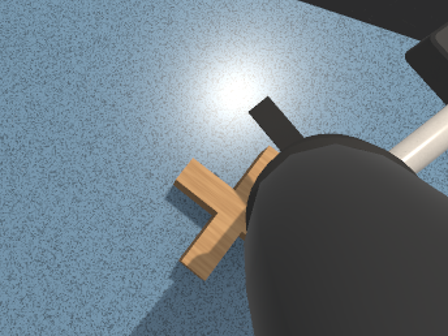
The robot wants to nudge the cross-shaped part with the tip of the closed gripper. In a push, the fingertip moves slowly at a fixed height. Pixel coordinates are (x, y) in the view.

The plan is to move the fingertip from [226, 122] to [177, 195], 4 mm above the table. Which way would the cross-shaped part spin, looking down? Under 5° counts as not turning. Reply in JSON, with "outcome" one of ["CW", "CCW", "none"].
{"outcome": "CCW"}

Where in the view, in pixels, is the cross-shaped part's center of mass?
[234, 212]

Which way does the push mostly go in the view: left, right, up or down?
down
